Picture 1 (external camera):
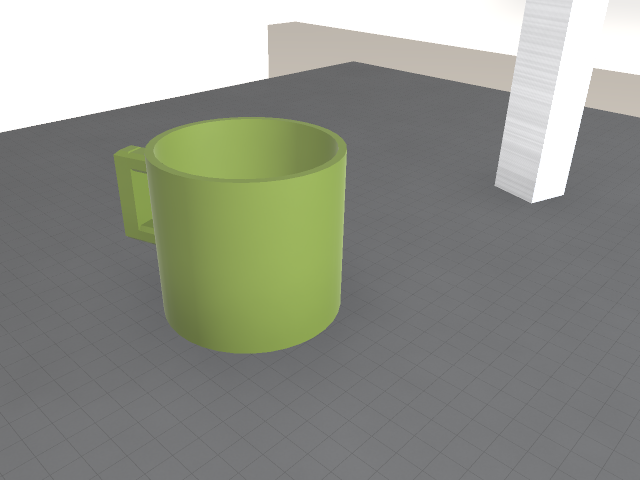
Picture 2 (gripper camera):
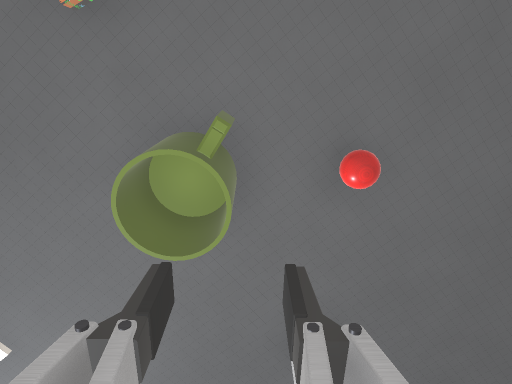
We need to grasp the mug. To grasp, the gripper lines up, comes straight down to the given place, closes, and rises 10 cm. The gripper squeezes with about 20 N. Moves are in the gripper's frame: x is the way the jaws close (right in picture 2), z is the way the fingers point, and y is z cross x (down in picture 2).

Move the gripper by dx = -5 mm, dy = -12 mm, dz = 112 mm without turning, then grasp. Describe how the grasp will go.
It's held firmly, and lifts cleanly.

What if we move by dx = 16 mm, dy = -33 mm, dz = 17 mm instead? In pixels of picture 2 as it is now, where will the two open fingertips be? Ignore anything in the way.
[208, 209] and [315, 211]

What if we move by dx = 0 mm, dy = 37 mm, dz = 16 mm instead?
[183, 320] and [277, 321]

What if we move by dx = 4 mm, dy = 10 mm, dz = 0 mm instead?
[183, 299] and [290, 300]

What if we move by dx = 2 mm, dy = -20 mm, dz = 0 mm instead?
[175, 247] and [289, 249]

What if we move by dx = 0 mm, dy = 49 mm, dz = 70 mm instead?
[199, 281] and [271, 282]

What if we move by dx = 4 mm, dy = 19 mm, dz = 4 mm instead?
[184, 308] and [287, 309]

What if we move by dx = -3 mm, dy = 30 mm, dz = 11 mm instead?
[176, 314] and [273, 316]
